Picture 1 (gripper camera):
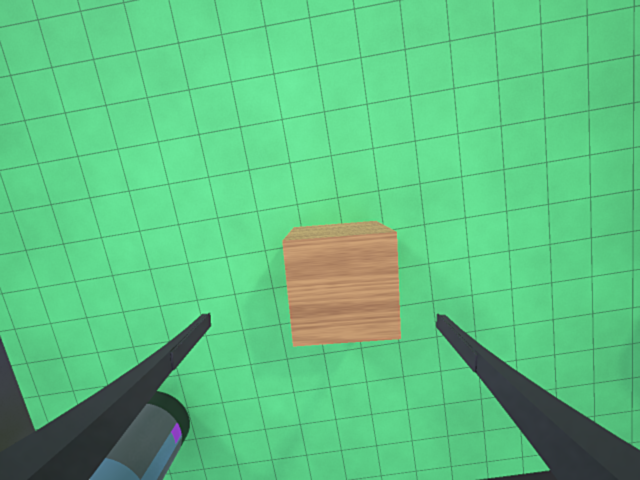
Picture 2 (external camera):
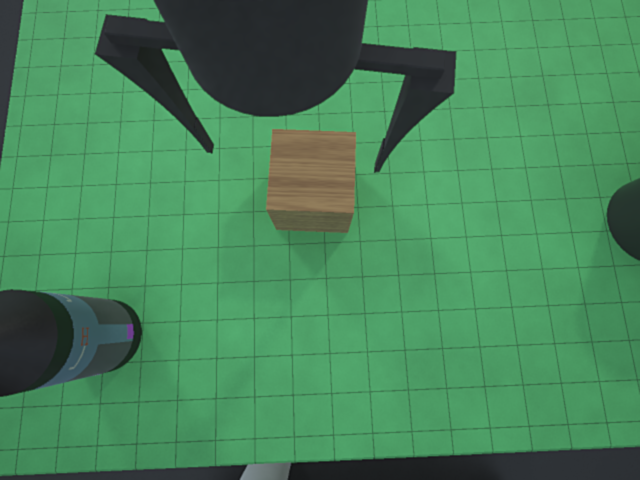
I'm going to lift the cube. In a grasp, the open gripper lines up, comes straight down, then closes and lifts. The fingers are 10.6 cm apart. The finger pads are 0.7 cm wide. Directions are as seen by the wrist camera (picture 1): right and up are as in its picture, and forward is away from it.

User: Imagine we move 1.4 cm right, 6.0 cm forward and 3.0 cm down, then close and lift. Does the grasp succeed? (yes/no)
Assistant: no
